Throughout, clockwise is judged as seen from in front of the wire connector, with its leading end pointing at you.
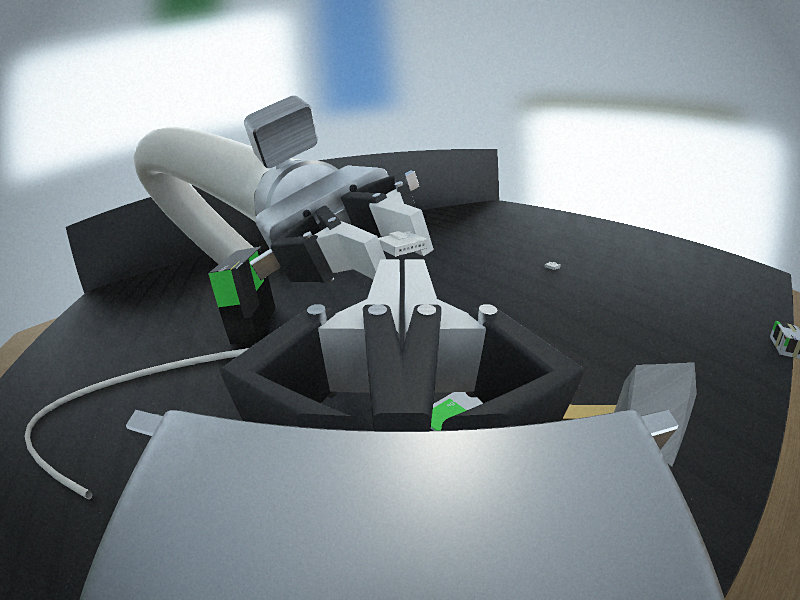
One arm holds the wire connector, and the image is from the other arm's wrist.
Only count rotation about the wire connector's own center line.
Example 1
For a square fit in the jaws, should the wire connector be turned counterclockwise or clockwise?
counterclockwise
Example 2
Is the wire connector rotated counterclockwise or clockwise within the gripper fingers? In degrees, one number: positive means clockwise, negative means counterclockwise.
18
